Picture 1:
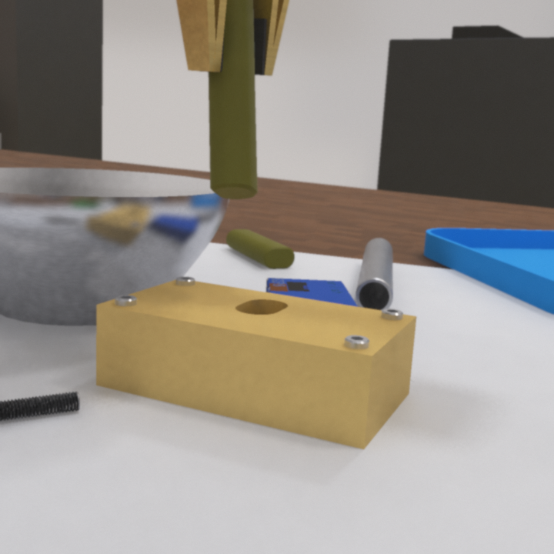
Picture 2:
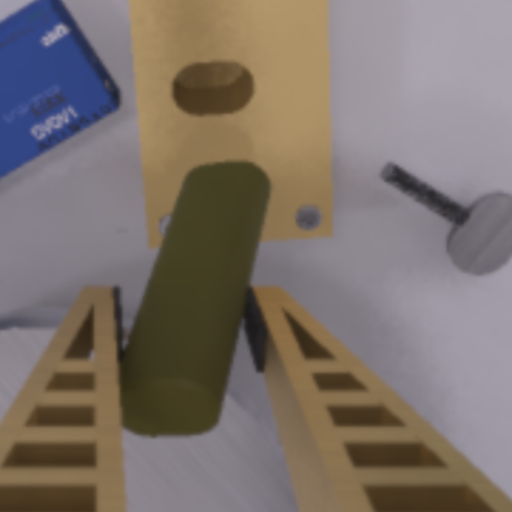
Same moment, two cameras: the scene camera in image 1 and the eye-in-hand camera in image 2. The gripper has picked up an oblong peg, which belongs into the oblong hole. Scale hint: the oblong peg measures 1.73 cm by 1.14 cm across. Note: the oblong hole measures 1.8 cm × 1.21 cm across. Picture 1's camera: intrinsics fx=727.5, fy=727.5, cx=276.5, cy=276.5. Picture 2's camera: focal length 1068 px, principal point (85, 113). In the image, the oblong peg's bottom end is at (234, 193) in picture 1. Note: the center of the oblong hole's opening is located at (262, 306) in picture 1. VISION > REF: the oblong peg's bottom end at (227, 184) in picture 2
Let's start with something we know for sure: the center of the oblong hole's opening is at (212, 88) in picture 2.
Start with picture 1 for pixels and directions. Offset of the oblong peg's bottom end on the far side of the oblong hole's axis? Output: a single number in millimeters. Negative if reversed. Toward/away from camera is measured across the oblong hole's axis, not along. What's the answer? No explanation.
+4.3

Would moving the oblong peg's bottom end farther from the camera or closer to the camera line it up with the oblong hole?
closer

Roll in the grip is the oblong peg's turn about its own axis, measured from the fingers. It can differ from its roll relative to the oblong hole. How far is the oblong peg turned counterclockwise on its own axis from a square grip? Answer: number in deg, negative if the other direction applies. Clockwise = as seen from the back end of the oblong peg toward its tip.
+20

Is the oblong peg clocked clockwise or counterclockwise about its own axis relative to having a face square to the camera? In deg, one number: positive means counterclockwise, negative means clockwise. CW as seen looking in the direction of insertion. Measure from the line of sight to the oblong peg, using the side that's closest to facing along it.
-15

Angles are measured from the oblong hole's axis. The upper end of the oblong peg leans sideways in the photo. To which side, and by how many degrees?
Left, 4°

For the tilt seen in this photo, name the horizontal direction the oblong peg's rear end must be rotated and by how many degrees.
Right, 4°

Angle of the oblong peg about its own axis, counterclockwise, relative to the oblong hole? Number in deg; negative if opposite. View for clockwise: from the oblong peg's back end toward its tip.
+12

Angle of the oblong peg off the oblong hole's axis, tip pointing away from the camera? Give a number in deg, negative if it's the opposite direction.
-18
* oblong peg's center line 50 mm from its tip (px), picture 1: (230, 18)
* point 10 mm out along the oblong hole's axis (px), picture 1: (263, 271)
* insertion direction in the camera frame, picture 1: [-0.06, 0.98, 0.21]
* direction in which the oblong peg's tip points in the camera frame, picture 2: [0.27, -0.50, 0.82]
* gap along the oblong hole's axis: 30.5 mm
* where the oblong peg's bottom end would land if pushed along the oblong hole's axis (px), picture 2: (216, 132)
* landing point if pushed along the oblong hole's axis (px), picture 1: (229, 301)
